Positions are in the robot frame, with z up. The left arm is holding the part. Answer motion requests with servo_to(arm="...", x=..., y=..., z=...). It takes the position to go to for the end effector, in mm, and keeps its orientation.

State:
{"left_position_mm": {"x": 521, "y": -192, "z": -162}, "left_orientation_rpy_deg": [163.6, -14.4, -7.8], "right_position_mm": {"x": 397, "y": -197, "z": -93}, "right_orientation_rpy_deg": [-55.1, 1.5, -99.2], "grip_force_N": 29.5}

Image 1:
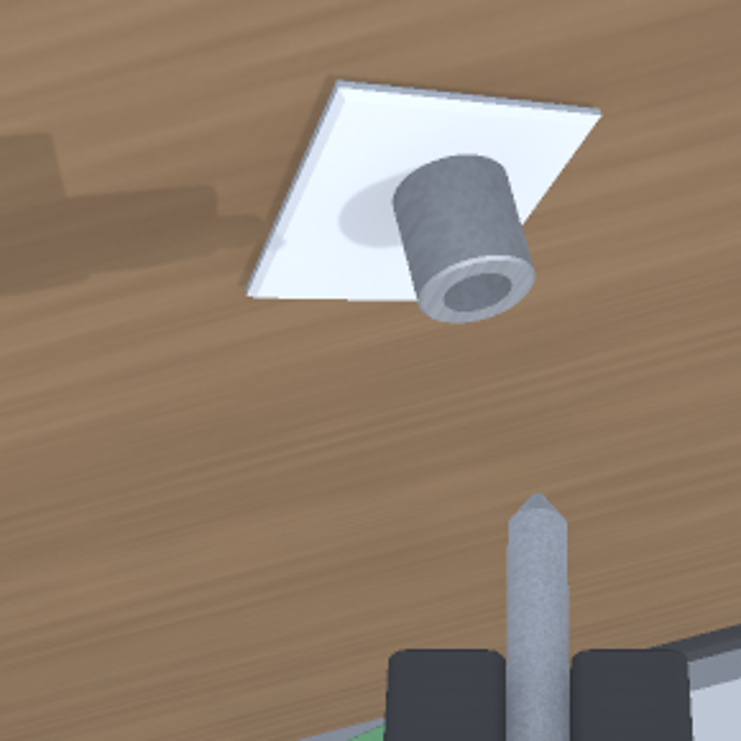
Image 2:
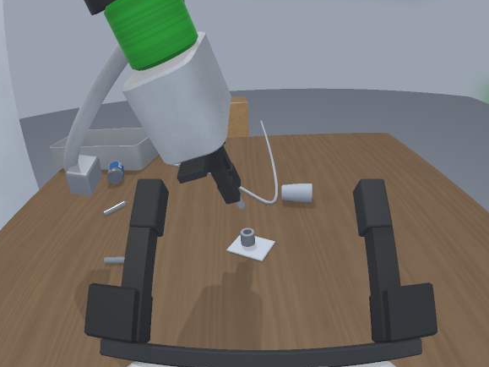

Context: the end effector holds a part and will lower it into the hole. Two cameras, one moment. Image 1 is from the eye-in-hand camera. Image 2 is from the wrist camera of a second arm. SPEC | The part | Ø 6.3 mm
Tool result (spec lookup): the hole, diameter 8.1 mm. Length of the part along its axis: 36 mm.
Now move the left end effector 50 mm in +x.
servo_to(arm="left", x=571, y=-192, z=-162)

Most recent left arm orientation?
[163.6, -14.4, -7.8]
